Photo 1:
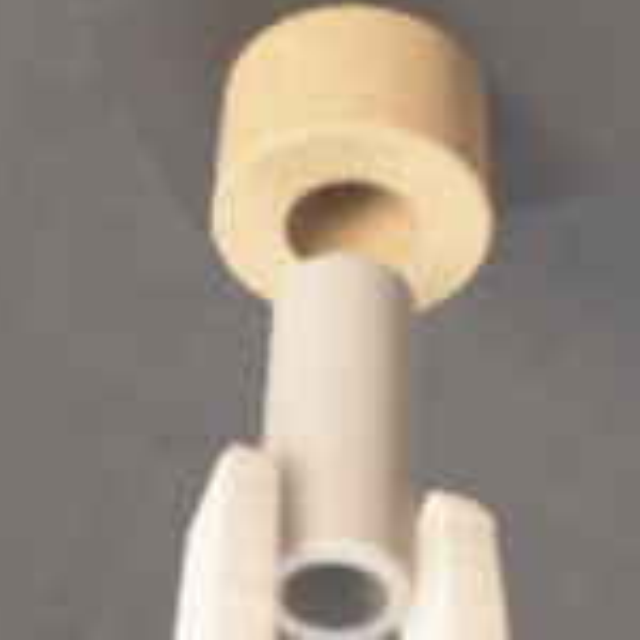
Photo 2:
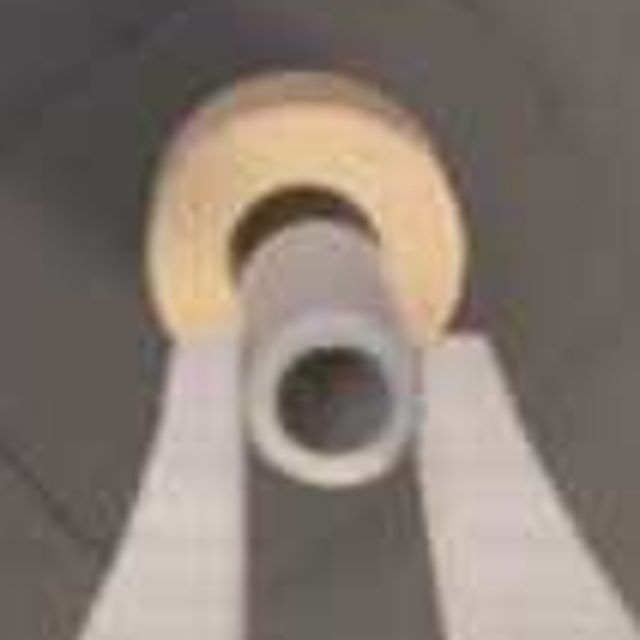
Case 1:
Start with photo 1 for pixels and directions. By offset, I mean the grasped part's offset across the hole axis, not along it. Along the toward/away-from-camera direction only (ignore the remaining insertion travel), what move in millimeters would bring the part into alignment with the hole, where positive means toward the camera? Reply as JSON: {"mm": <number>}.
{"mm": -0.8}

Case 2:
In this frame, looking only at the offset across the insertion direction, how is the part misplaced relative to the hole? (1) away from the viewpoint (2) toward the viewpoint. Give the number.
2

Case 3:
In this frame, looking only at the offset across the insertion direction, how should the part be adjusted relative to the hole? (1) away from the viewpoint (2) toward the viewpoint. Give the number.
1
